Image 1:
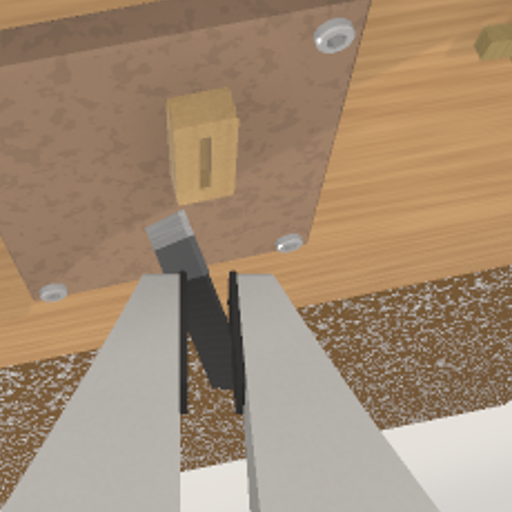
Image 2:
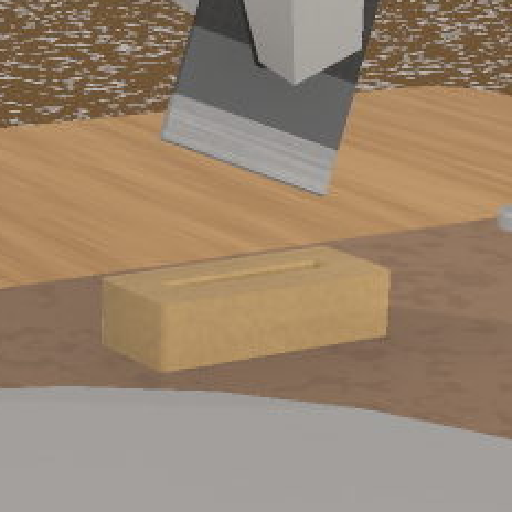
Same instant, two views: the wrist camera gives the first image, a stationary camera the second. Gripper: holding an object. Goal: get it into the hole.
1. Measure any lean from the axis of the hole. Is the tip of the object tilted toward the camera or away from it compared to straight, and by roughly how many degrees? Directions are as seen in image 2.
Toward the camera, 23.8°
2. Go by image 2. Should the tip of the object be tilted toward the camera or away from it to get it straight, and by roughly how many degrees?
Away from the camera, 23.8°
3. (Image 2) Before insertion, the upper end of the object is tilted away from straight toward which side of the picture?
Right
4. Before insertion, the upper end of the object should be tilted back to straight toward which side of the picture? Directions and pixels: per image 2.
Left
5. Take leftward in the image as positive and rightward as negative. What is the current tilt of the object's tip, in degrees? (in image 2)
13.5°
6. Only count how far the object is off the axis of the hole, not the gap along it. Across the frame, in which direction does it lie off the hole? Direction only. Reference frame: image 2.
left
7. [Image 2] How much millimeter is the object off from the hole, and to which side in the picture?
1 mm to the left
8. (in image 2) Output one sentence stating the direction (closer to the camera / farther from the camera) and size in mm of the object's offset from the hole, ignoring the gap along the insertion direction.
The object is 13 mm closer to the camera.
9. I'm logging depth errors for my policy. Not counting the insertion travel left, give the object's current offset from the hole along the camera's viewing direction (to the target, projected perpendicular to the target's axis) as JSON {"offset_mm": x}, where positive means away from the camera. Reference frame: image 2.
{"offset_mm": -13}
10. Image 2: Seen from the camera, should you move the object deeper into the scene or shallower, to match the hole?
Deeper
